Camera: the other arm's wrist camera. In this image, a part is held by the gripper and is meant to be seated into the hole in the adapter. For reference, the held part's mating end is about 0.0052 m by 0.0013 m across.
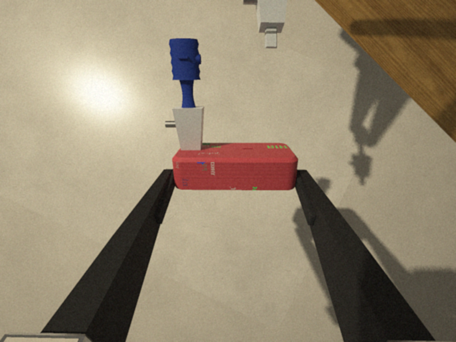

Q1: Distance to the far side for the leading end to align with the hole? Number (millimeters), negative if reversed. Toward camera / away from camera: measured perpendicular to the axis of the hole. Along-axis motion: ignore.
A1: 1

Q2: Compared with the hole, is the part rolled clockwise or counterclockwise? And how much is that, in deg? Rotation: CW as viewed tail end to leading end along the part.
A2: Hard to tell from this view: probably between 28° clockwise and 9° counterclockwise. I'd look again from closer, or from another side.

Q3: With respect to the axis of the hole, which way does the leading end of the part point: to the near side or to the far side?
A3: Near side

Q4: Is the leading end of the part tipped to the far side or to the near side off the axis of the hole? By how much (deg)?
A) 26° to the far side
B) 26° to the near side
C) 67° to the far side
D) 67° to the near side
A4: B

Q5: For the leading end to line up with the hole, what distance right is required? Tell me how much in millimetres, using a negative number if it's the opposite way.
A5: -9

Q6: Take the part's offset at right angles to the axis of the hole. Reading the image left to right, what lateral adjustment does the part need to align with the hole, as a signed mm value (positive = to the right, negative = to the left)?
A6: -9 mm
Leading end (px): (271, 47)
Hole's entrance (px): (247, 148)
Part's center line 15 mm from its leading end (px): (271, 14)
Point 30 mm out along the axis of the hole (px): (249, 86)
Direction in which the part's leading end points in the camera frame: [-0.01, 1.00, -0.07]
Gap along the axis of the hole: 46 mm
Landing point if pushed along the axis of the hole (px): (265, 149)
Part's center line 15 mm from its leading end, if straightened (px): (273, 4)
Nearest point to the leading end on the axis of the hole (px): (250, 48)
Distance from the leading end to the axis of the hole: 9 mm
